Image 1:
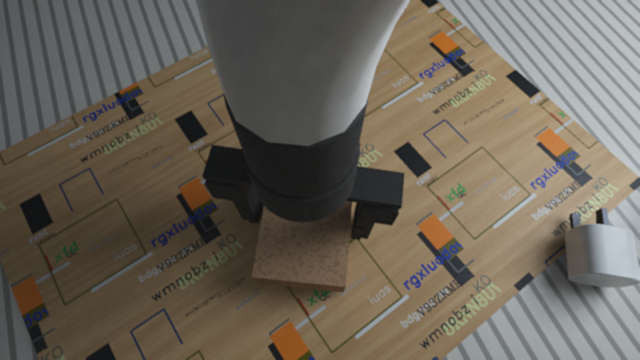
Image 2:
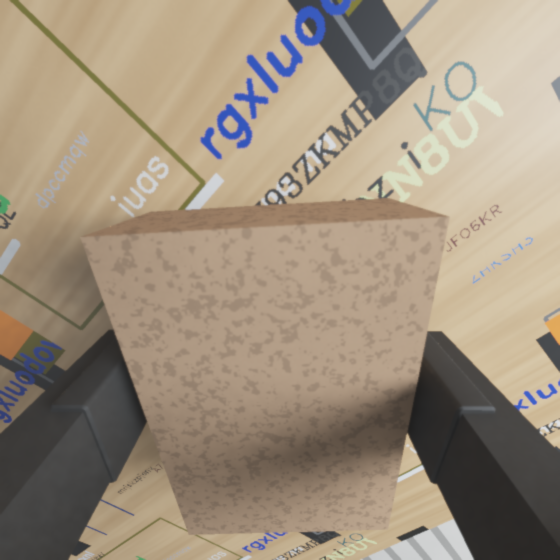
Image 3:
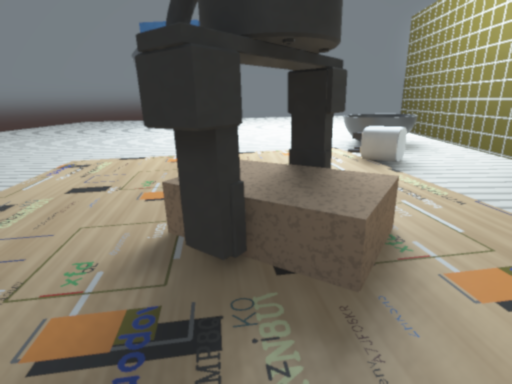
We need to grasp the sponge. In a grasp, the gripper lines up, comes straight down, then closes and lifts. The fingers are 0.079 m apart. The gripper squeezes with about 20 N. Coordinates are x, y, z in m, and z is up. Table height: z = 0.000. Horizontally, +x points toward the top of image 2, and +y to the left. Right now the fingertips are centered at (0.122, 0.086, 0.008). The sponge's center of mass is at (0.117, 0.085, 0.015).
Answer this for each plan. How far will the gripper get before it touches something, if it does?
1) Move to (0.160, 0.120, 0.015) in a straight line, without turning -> About 0.004 m
